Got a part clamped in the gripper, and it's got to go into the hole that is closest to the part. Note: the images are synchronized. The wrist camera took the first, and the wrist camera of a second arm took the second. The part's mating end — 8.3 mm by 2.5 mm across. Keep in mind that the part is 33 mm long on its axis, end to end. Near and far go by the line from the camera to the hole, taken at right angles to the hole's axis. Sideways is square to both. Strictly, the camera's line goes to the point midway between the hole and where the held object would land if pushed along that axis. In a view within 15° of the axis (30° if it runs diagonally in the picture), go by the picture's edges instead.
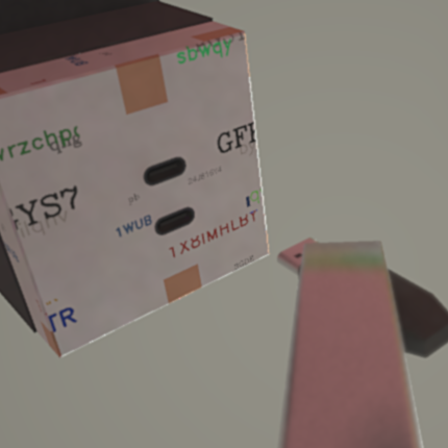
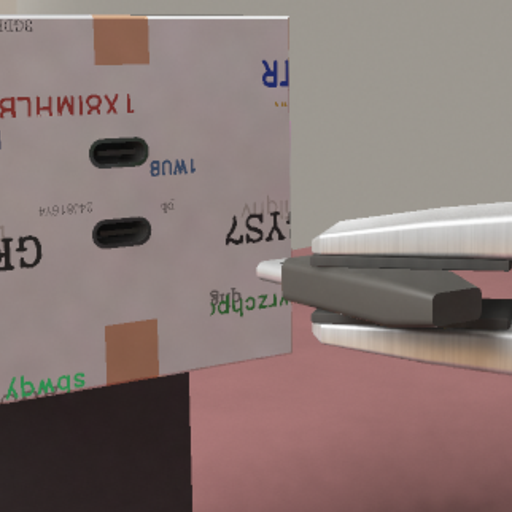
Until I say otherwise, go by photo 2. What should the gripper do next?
It's lined up and straight, so push it straight in.
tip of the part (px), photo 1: [294, 250]
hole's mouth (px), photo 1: [165, 171]
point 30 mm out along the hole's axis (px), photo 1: [248, 221]
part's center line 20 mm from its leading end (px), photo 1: [376, 299]
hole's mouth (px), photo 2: [122, 232]
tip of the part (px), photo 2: [282, 268]
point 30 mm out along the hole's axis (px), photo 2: [225, 255]
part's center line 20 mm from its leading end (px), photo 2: [380, 289]
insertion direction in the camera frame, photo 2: [-0.57, -0.14, 0.81]
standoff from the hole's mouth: 43.6 mm
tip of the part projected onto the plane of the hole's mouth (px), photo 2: [121, 232]
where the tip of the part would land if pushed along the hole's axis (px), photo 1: [165, 171]
